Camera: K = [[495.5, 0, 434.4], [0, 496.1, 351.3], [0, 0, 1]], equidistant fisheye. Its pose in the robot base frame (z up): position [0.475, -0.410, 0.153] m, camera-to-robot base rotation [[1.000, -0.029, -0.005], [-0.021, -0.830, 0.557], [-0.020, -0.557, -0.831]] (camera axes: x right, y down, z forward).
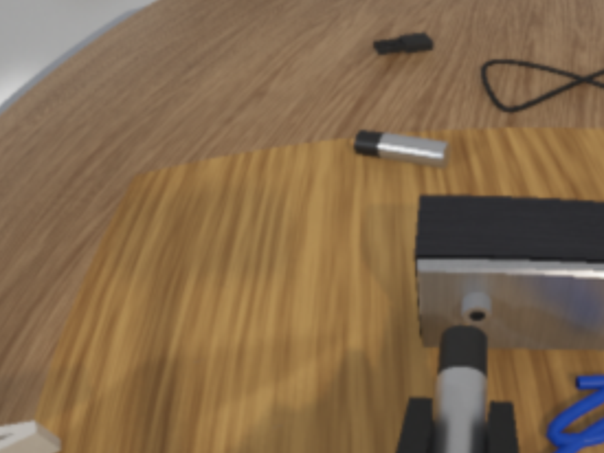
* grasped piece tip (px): (464, 327)
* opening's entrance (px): (477, 316)
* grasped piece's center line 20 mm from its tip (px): (461, 381)
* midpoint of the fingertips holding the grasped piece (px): (459, 422)
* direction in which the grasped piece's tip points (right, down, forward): [0.07, -0.80, 0.59]
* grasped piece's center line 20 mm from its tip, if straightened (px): (464, 383)
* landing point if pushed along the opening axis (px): (464, 310)
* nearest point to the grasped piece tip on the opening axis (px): (477, 332)
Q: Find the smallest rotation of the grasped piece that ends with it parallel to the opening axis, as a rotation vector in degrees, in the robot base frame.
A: [3, 0, 2]
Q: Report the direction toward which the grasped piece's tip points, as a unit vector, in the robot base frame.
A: [0.09, 0.99, -0.05]
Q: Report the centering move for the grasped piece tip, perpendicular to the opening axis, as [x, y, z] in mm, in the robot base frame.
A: [4.1, -0.2, -2.6]
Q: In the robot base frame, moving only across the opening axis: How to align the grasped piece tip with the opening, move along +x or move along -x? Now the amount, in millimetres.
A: +x, 4.1 mm
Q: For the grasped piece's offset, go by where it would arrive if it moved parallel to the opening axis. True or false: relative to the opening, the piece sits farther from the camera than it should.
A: False
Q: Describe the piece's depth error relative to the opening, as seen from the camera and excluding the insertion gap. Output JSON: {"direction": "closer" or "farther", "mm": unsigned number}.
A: {"direction": "closer", "mm": 2.8}
